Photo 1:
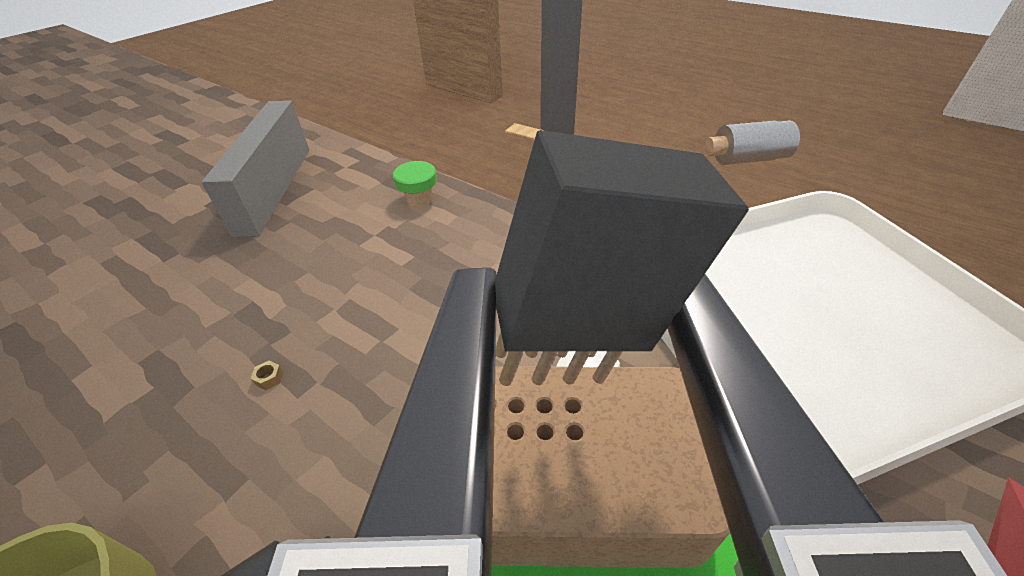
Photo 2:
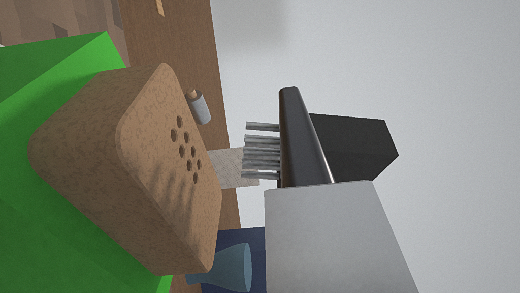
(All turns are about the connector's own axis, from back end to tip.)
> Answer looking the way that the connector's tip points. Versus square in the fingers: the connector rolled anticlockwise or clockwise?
Anticlockwise
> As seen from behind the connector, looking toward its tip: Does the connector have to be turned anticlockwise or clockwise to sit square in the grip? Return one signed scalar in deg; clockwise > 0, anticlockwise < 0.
10
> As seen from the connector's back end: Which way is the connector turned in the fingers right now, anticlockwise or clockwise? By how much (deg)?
10° anticlockwise
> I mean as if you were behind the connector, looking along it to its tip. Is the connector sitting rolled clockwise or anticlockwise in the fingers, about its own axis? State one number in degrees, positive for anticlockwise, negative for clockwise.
10
